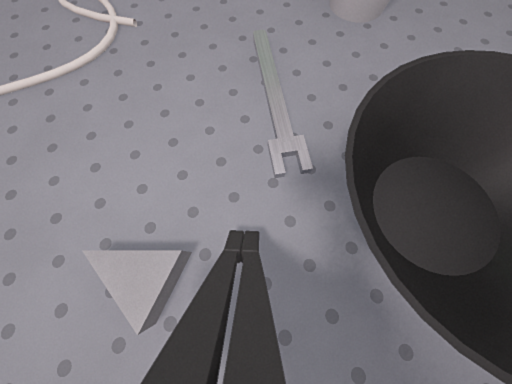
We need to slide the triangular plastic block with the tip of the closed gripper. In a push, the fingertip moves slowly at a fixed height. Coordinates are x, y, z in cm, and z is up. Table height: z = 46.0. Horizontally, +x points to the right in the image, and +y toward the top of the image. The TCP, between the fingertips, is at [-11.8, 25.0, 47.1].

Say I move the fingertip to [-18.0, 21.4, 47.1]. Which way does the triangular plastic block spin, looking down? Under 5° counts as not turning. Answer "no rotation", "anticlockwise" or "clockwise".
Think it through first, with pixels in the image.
The push goes from [244, 236] to [139, 298].
In the image, it goes mostly left.
The center of mass is at [143, 275].
The push's line passes below the center of mass.
Pushing left, below the center of mass, turns it clockwise.
Answer: clockwise
